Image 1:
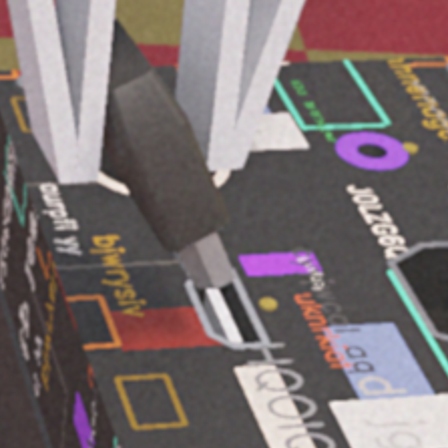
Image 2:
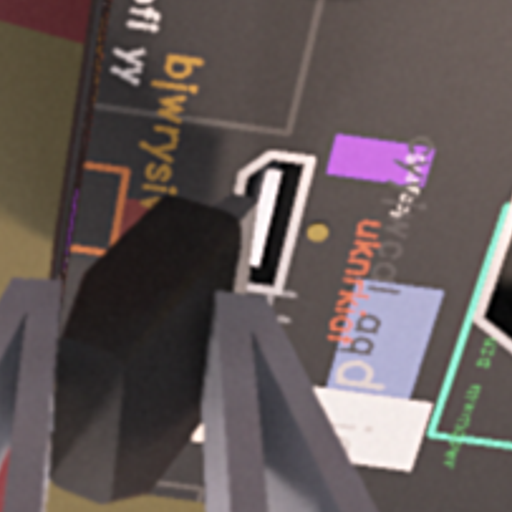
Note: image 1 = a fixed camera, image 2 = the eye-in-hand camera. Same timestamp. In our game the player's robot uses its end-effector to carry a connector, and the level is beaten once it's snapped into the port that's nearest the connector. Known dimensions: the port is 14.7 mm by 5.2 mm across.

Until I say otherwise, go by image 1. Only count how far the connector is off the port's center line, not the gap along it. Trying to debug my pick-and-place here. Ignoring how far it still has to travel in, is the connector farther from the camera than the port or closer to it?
Closer
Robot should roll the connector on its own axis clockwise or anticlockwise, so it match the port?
clockwise
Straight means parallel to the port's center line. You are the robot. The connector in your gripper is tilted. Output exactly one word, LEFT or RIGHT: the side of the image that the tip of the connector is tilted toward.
RIGHT
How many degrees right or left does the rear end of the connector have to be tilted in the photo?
24° right.
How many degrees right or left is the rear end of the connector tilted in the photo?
24° left.
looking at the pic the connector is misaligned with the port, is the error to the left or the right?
to the left
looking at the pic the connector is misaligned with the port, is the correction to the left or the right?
to the right
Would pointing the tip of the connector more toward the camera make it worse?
No
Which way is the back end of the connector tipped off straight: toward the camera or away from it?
The back end is tipped toward the camera.
